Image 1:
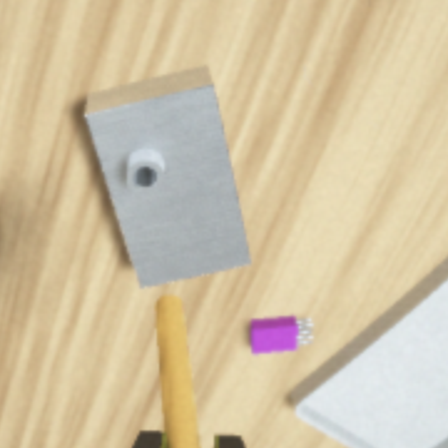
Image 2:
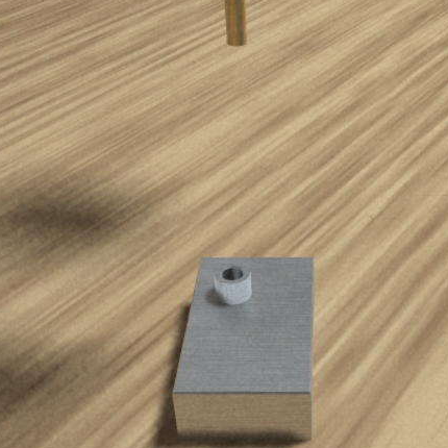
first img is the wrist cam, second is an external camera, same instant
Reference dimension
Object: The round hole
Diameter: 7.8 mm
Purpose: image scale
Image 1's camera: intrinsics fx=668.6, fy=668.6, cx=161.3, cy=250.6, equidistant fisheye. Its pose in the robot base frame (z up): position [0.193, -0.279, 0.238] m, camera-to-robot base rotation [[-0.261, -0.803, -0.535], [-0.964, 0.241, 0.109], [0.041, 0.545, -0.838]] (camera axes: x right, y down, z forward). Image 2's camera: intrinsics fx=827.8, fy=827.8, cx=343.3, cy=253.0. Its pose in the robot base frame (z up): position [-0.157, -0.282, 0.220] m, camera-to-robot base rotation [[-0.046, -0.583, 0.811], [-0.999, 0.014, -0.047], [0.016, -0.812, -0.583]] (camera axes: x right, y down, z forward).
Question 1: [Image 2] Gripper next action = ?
Move the held pin 7.2 mm left and 8.9 mm toward the camera. Then push it straight in.
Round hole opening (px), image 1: (145, 178)
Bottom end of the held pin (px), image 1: (169, 306)
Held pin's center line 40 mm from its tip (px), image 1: (182, 439)
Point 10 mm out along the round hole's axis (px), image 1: (146, 191)
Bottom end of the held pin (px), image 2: (236, 42)
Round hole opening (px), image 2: (232, 272)
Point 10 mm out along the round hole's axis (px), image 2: (230, 251)
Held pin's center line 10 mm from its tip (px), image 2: (235, 12)
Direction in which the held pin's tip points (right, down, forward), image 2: [-0.03, 0.81, 0.58]
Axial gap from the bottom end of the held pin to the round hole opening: 85.8 mm
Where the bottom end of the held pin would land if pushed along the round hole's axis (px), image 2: (250, 257)
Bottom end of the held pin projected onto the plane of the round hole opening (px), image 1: (156, 149)
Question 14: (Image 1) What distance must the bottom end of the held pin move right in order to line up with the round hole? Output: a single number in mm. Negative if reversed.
-4.1
